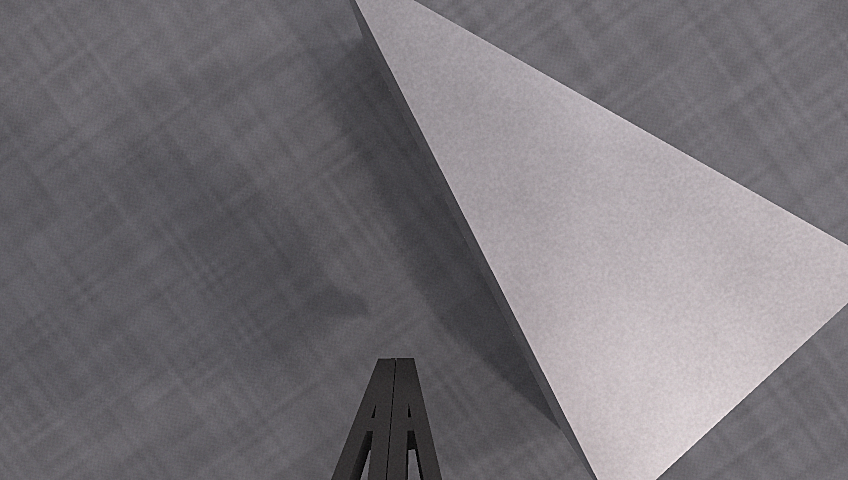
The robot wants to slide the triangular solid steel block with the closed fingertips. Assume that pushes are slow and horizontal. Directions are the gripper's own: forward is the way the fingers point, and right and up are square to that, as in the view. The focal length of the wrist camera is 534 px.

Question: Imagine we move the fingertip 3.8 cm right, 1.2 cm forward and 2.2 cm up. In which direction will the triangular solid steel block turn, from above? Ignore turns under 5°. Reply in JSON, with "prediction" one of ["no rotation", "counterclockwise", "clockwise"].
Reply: {"prediction": "no rotation"}
